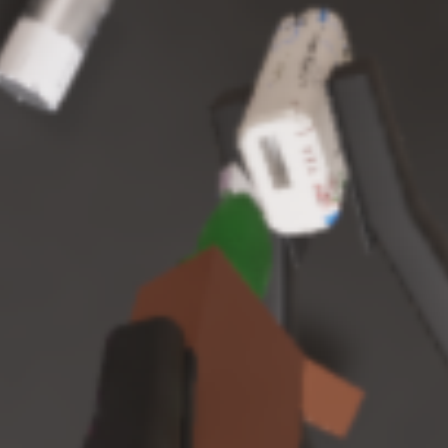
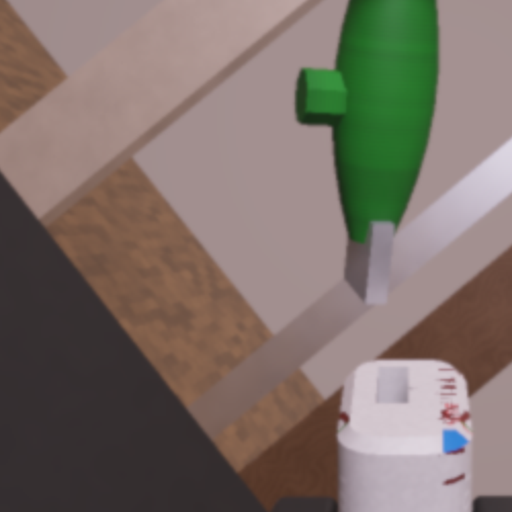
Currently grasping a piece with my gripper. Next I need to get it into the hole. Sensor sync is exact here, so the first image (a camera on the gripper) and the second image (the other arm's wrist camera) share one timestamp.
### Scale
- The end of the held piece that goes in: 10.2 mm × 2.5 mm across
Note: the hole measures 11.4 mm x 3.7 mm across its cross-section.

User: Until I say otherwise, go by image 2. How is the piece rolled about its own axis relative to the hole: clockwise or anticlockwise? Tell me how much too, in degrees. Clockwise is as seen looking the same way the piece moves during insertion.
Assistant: anticlockwise, 17°
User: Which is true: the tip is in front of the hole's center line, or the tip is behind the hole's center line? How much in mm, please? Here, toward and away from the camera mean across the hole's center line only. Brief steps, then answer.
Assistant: Image 2: tip at [364, 291], hole at [392, 384]
Image 1: tip at [245, 187], hole at [275, 163]
Let g be the gap along the axis, d the offset away from image 2's camera, and s the offset to the right in image 2
s ≈ -3.3 mm
In image 2 it looks 10.7 mm out along the axis: 0.93 g + 0.36 d = 10.7
In image 1 it looks 5.6 mm out along the axis: 0.5 g - 0.72 d - 0.48 s = 5.6
Solving: g = 10.8 mm, d = 1.9 mm
So: behind, 1.9 mm
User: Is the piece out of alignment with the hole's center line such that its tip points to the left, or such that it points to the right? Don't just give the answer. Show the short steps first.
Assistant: Tip at [364, 291]
30 mm back along its center line: [389, 37]
If it were straight, that would be at [363, 35]
The difference has a component of 26.3 px to the right
At about 8.81 px/mm, that's 26.3 / 8.81 = 3.0 mm
Its rear end leans asin(3.0 / 30) = 6° that way, so its tip points to the left
So: left
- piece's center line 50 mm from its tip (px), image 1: [218, 351]
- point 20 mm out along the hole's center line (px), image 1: [257, 218]
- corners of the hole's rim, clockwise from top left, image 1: [256, 138], [275, 134], [293, 187], [274, 191]
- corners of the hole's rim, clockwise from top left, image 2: [378, 367], [408, 366], [408, 403], [375, 403]
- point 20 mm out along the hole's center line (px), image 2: [392, 217]
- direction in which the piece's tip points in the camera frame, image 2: [-0.11, 0.98, 0.14]
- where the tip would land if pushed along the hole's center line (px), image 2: [364, 379]
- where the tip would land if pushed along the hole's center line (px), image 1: [255, 158]
